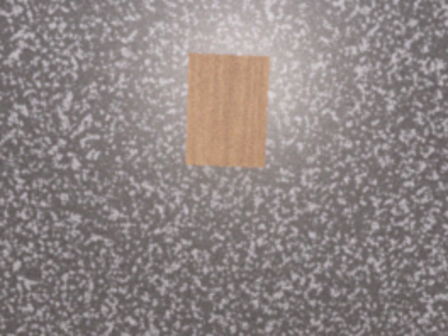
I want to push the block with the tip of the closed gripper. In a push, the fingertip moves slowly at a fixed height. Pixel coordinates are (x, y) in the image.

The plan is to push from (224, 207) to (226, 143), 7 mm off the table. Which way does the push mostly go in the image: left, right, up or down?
up

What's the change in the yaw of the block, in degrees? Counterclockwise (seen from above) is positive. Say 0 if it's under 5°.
0
